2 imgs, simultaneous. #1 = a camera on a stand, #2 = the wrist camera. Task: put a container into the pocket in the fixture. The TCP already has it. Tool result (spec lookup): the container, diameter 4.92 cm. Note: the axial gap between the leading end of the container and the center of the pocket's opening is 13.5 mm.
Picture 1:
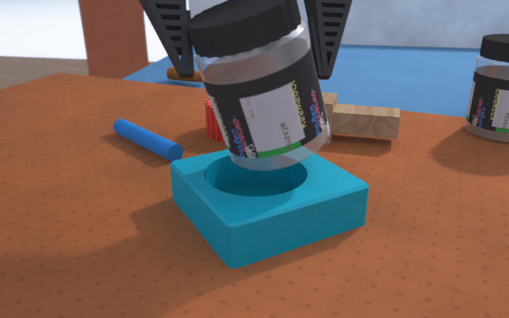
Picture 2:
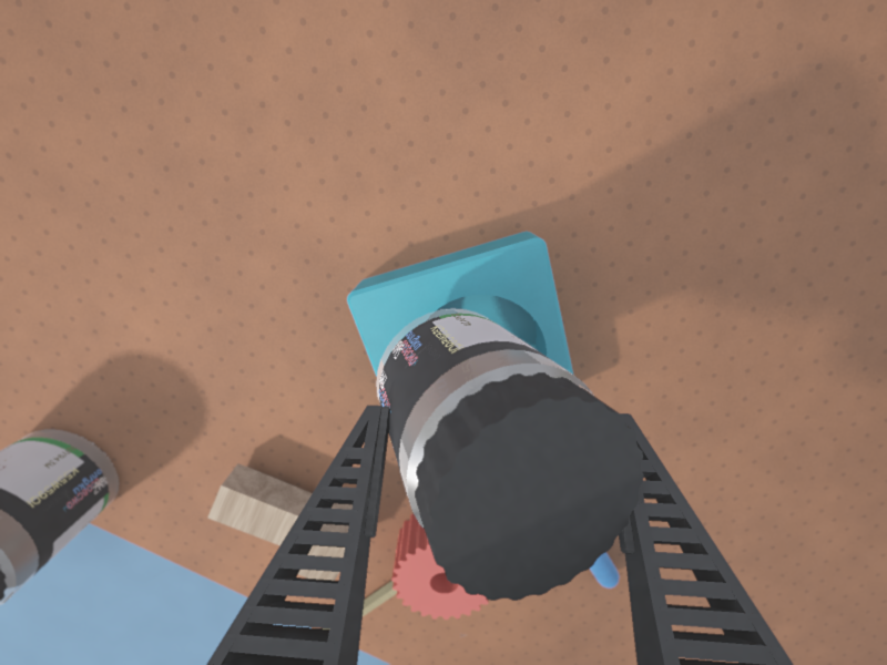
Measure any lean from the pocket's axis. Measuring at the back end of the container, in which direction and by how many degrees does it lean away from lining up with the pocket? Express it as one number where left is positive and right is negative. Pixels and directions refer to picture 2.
-17°
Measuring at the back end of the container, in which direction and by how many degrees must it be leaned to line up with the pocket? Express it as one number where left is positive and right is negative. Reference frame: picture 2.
+17°
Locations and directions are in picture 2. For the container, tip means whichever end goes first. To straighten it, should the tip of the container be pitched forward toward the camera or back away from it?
The tip should be pitched forward toward the camera.
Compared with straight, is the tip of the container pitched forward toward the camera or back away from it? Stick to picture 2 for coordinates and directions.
The tip is pitched back away from the camera.
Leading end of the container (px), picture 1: (280, 143)
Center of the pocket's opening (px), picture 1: (255, 172)
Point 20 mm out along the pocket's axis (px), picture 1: (255, 133)
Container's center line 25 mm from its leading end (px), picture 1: (266, 97)
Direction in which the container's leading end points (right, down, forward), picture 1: [0.28, 0.83, 0.48]
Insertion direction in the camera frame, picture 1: [0.01, 0.92, 0.40]
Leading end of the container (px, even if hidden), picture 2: (447, 376)
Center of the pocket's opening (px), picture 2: (479, 359)
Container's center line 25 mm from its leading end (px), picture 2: (471, 409)
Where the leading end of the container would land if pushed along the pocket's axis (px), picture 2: (447, 360)
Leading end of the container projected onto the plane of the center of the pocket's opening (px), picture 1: (279, 169)
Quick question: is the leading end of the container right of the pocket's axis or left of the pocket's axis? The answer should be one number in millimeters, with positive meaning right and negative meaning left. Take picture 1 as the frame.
+11.7
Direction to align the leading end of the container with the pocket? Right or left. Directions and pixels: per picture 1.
Left
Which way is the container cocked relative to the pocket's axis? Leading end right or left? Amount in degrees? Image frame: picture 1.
16° right
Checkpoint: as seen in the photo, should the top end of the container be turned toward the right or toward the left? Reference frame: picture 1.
right
